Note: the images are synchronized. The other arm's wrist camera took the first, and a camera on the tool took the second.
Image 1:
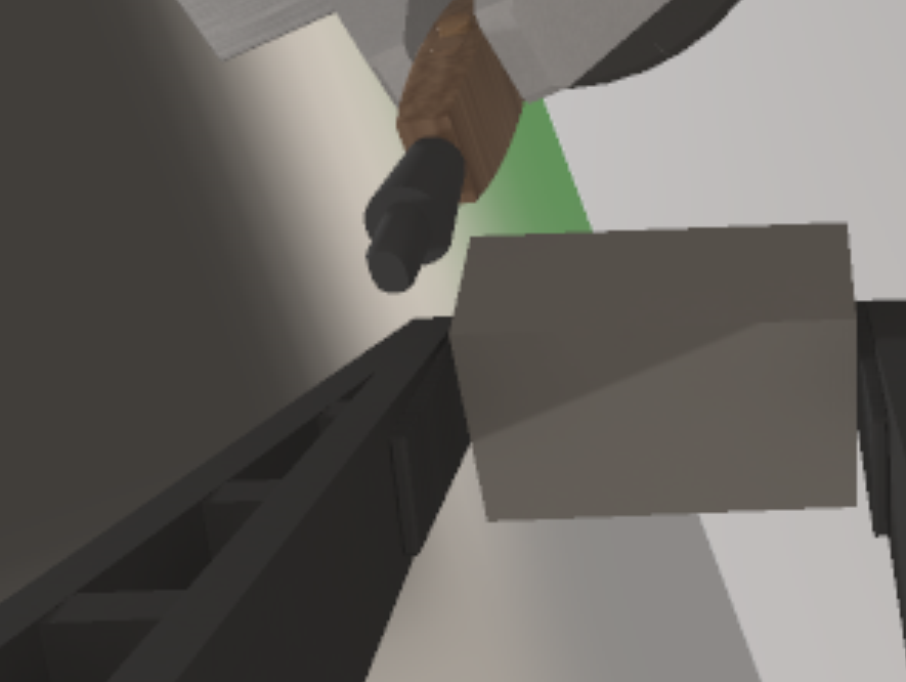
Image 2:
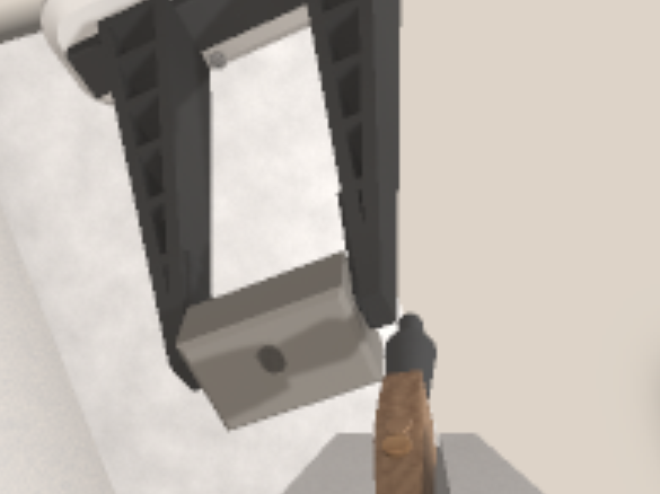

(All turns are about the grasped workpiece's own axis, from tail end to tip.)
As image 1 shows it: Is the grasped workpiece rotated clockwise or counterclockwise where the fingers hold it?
clockwise
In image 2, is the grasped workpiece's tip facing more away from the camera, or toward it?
away
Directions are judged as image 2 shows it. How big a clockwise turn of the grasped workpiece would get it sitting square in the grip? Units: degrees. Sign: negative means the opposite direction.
13
